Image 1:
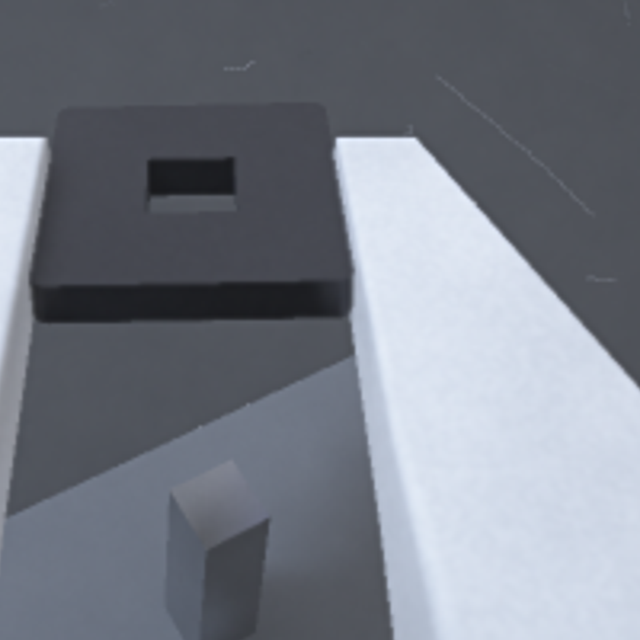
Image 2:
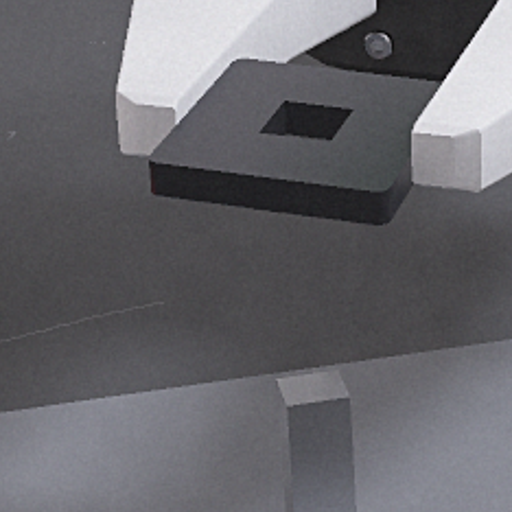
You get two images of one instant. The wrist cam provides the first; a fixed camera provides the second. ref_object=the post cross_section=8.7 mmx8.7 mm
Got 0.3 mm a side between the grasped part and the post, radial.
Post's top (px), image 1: (219, 503)
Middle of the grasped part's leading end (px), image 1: (192, 222)
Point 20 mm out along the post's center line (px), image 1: (228, 395)
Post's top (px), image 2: (312, 387)
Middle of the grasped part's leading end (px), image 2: (308, 155)
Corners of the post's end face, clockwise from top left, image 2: (276, 378), (338, 370), (350, 396), (286, 406)
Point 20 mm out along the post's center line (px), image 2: (304, 254)
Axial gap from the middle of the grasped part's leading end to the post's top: 37.7 mm
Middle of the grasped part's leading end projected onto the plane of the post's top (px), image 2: (324, 418)
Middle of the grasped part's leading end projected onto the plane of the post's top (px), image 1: (181, 441)
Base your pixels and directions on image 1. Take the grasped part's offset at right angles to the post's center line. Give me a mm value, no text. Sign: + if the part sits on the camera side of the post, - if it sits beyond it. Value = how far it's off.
-8.0
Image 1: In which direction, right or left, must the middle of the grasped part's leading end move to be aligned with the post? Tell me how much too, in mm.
Right, 5.1 mm
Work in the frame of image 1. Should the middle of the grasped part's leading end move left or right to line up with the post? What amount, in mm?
Right, 5.1 mm
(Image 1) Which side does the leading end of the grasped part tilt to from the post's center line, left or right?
Right
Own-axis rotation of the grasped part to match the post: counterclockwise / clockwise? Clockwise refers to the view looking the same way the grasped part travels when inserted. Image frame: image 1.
Counterclockwise
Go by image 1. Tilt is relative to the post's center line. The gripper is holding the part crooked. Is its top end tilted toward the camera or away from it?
away
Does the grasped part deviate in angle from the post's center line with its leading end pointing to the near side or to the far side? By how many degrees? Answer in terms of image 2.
Far side, 8°
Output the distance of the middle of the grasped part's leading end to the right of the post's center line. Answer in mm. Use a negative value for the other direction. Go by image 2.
+1.3
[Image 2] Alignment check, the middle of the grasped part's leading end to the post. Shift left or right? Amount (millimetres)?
Left, 1.3 mm
